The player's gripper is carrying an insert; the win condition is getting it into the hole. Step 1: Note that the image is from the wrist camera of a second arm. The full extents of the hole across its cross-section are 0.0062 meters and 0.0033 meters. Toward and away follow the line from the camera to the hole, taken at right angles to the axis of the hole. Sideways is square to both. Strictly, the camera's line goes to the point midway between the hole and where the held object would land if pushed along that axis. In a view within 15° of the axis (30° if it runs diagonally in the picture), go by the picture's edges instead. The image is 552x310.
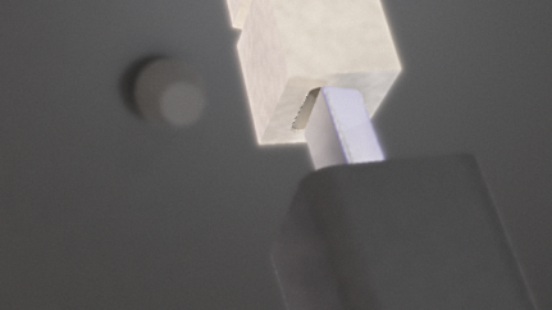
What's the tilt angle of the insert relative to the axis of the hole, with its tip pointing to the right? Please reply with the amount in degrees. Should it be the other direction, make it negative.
-4
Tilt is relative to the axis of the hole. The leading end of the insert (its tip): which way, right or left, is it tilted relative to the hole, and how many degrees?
Left, 4°
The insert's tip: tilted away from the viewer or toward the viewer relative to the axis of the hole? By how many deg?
Away, 4°
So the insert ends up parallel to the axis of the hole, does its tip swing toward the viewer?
Yes
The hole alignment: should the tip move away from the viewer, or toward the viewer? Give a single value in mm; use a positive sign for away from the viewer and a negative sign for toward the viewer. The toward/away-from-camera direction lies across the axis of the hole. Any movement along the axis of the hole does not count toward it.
4
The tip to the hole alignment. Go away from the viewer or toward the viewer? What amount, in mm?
Away, 4 mm
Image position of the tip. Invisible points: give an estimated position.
(332, 108)
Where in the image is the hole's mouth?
(326, 109)
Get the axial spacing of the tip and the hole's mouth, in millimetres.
2 mm
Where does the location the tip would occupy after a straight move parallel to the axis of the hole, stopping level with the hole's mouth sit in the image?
(325, 81)
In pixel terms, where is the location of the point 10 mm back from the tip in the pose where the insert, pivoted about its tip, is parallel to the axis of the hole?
(376, 272)
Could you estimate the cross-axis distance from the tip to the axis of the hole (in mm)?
4 mm
